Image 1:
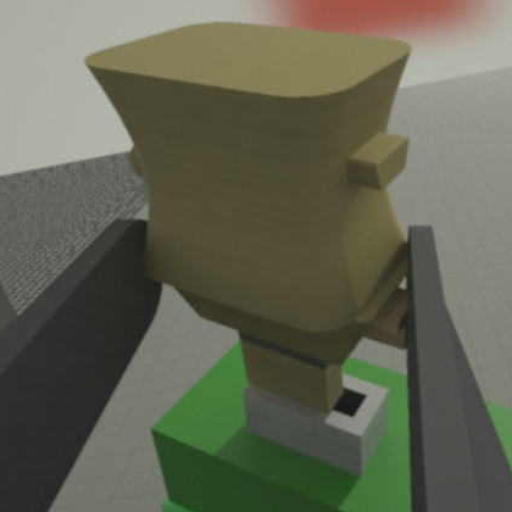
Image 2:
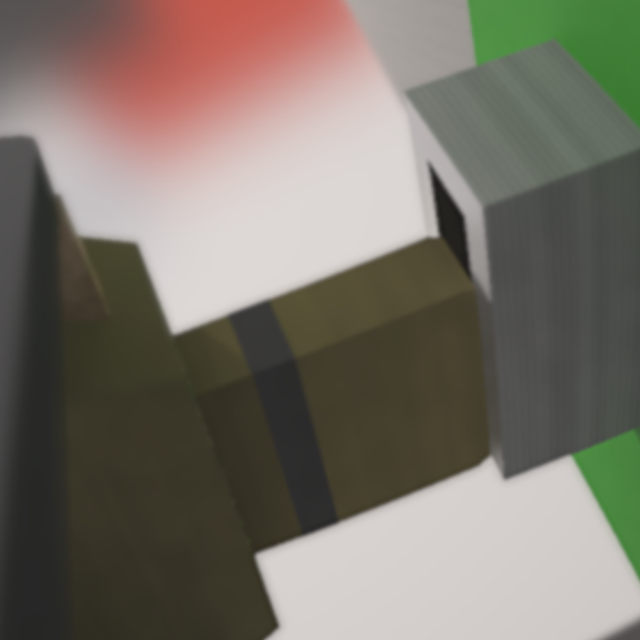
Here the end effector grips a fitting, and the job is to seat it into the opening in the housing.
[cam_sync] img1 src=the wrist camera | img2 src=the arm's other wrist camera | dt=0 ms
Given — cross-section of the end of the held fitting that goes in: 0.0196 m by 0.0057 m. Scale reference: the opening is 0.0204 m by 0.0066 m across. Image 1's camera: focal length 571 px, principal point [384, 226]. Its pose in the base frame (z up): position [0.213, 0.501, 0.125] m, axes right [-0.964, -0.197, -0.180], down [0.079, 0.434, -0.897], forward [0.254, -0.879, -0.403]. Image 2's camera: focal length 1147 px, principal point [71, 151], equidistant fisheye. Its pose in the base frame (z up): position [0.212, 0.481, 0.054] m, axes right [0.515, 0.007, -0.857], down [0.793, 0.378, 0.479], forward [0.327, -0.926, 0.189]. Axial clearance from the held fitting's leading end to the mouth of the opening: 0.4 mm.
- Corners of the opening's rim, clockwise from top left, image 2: [427, 157], [465, 216], [485, 421], [454, 362]
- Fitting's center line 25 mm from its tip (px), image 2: [137, 481]
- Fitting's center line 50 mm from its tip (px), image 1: [267, 169]
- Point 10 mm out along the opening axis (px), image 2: [325, 345]
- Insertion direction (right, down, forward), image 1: [-0.02, 0.87, 0.49]
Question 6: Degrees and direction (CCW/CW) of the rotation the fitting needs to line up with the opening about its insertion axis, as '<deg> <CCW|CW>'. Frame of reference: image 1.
2 CCW
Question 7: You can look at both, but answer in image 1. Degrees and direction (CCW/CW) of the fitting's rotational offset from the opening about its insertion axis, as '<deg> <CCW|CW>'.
2 CW
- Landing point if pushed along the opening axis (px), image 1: [295, 391]
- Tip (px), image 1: [295, 389]
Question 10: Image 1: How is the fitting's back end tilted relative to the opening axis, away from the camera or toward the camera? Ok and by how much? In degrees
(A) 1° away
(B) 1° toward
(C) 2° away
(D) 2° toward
D
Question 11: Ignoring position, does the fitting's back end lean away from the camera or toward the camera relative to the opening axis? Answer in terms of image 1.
Toward
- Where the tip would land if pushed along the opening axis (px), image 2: [473, 352]
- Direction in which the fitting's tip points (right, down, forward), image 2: [0.94, -0.35, -0.04]
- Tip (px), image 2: [468, 354]
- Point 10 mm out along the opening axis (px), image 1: [314, 353]
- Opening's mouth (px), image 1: [316, 390]
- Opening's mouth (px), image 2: [459, 297]
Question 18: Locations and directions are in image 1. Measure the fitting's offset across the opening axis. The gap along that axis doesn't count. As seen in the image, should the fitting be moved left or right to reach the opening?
Right
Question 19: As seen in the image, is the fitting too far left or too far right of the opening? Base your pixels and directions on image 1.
Too far left
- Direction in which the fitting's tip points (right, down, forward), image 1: [0.01, 0.85, 0.52]
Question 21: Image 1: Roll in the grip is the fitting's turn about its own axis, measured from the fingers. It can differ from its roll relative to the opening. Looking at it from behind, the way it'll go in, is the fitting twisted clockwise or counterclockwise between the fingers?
clockwise
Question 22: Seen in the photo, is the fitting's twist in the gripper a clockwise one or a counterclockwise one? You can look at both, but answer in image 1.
It's a clockwise twist.
